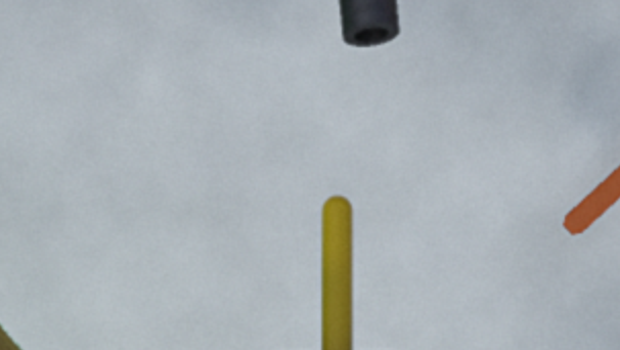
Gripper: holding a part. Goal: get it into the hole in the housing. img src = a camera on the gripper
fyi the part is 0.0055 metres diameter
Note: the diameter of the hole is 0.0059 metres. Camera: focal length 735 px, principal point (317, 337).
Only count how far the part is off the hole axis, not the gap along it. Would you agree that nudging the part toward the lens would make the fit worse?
No
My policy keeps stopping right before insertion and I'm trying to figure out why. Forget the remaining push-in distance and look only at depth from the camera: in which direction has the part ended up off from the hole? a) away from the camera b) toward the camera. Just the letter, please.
a
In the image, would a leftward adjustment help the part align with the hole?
No
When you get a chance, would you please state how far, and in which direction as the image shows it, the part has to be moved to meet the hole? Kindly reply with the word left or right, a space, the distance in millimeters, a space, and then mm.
right 8.4 mm
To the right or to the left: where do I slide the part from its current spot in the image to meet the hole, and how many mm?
To the right, 8.4 mm
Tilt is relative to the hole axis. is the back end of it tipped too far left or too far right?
left
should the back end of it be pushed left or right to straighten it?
right
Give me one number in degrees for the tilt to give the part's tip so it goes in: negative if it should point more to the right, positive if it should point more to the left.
+5.1°
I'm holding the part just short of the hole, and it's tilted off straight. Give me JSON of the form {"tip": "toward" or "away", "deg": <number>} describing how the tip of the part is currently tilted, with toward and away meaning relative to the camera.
{"tip": "away", "deg": 10.0}
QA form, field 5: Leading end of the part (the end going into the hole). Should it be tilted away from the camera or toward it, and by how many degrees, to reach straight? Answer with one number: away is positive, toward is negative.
-10.0°
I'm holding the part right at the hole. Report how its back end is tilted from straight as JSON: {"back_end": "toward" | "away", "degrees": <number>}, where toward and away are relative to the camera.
{"back_end": "toward", "degrees": 10.0}
